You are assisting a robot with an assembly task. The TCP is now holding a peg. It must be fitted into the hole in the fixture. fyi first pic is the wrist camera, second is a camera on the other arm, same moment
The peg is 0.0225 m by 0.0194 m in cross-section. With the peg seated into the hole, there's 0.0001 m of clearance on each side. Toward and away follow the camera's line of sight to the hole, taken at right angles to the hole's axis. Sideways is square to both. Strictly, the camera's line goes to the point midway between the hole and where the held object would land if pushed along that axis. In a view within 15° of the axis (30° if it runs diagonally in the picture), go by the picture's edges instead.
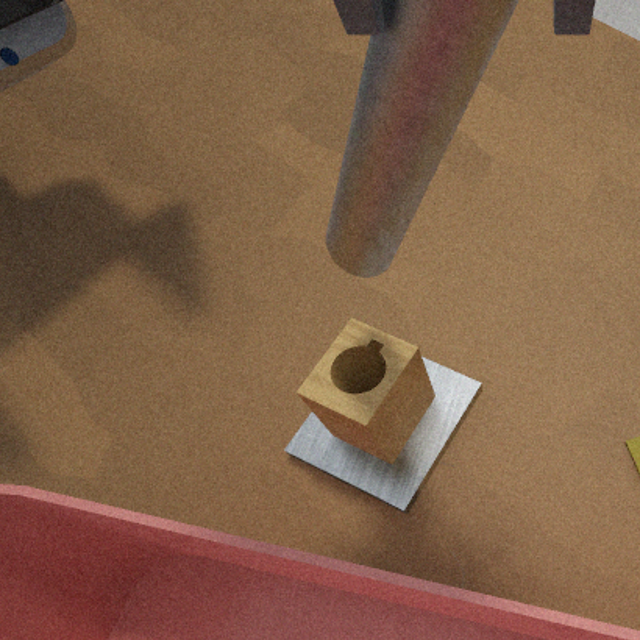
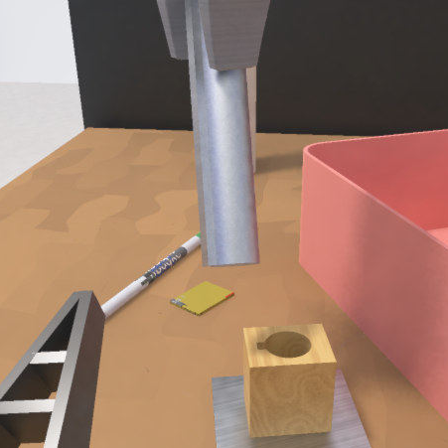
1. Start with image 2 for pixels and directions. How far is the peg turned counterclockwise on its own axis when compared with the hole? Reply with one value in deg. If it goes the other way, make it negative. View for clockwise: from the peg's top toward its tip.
+27
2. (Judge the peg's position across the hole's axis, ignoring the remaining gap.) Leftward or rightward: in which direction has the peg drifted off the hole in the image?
Leftward
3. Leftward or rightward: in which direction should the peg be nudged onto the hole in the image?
Rightward
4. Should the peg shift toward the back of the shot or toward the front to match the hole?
Toward the back
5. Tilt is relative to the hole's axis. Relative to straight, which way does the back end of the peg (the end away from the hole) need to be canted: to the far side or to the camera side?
Camera side
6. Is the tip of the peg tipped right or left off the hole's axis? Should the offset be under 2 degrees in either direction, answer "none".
right
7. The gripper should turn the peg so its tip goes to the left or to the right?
So the tip goes to the left.
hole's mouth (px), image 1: [358, 369]
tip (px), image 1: [360, 246]
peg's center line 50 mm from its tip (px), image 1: [400, 131]
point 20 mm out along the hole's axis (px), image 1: [338, 335]
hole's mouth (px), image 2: [287, 344]
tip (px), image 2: [235, 265]
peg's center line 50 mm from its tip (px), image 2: [226, 137]
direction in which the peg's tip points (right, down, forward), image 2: [0.07, 1.00, -0.05]
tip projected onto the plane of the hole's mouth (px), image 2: [236, 346]
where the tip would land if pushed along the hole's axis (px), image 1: [392, 324]
